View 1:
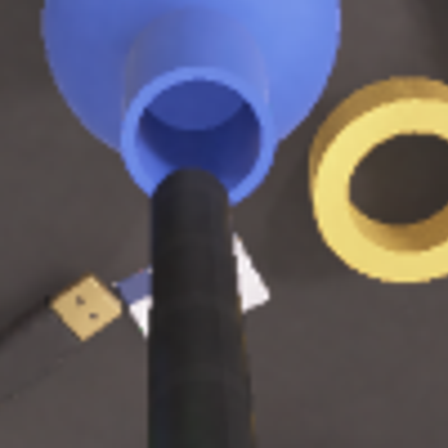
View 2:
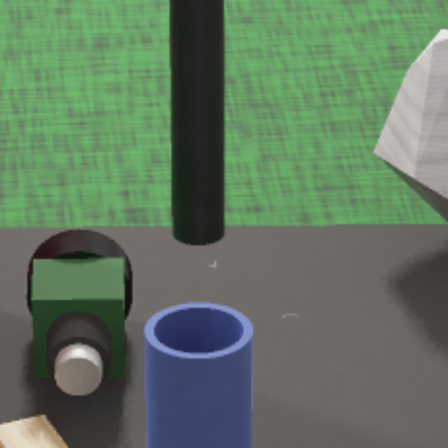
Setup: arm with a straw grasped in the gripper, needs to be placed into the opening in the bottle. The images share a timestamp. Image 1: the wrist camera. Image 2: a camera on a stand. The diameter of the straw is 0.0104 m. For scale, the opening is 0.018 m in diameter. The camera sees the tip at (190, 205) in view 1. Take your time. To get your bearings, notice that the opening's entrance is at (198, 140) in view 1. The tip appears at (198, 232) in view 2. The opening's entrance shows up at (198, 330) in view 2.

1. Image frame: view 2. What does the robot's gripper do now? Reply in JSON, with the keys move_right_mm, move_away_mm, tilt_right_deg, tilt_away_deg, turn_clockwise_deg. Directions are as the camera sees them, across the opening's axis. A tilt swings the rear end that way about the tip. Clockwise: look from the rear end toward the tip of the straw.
{"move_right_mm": -0.1, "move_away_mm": 1.7, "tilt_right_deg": 0, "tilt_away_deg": 0, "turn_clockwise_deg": 0}

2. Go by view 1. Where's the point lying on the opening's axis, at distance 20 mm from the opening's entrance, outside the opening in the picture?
(201, 192)

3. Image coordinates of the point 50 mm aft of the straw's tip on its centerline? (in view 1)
(199, 390)

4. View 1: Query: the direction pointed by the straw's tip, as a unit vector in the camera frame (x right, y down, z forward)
[0.01, -0.44, 0.90]

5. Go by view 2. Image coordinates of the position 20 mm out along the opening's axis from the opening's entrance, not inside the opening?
(198, 243)

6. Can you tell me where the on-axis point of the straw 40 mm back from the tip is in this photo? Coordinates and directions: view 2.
(197, 47)

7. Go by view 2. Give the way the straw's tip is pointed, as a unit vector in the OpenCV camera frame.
[-0.02, 0.86, 0.51]

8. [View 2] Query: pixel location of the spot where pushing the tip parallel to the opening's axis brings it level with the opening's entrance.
(199, 334)

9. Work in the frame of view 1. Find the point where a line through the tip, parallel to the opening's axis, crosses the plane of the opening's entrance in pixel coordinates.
(187, 143)
